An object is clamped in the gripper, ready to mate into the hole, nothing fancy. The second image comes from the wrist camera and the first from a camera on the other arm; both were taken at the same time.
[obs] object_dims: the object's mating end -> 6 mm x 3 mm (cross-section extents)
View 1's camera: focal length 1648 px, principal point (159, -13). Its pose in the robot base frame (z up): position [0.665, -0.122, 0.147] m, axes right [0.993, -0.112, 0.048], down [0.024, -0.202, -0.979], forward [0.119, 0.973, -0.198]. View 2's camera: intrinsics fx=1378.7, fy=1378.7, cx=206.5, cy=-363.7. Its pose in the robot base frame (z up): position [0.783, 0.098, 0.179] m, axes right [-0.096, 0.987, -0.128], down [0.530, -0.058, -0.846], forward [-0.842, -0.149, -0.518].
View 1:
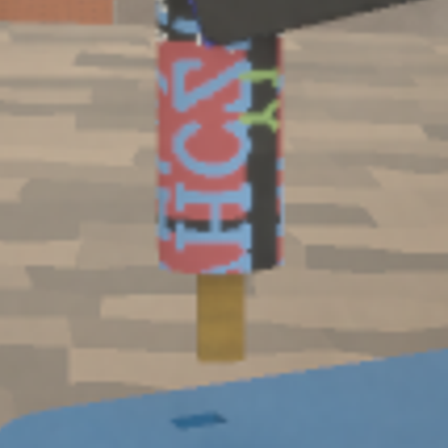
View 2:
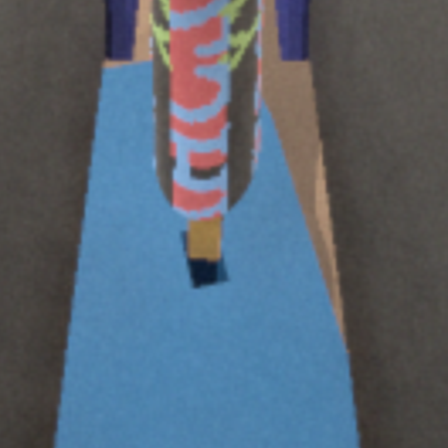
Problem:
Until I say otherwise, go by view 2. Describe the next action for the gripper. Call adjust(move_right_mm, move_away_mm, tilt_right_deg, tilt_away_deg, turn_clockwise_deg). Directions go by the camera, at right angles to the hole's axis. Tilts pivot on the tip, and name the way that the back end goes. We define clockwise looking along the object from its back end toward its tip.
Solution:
adjust(-0.4, 3.1, -2, 0, -17)
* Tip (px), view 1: (220, 359)
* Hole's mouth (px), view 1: (198, 420)
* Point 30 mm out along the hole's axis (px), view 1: (200, 194)
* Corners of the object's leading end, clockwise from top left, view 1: (196, 356), (241, 354), (245, 361), (199, 363)
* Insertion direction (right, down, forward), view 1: [-0.01, 0.99, 0.11]
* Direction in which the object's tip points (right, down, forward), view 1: [0.01, 1.00, 0.08]
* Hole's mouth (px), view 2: (204, 256)
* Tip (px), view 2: (207, 233)
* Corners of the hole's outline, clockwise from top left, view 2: (179, 231), (215, 224), (229, 281), (192, 289)
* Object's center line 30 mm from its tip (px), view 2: (207, 12)
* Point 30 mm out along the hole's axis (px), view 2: (192, 50)
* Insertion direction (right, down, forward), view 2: [0.03, 0.86, 0.50]
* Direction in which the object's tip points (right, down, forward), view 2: [0.00, 0.87, 0.50]
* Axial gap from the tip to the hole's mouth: 7.8 mm
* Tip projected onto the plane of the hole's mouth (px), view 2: (209, 282)
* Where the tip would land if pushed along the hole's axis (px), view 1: (220, 417)
